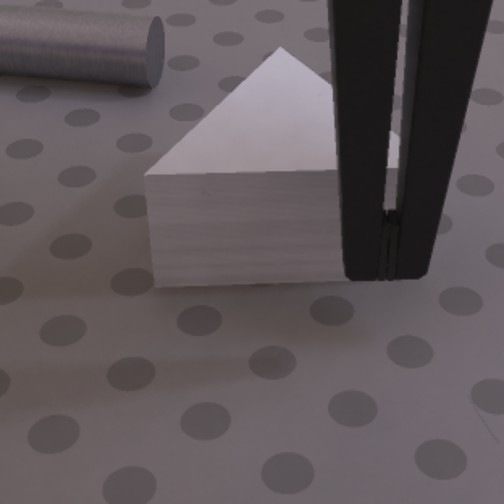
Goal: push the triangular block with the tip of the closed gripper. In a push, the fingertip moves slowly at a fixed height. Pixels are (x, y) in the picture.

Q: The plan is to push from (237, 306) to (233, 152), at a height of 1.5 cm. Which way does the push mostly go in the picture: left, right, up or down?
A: up

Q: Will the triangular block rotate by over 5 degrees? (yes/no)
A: yes
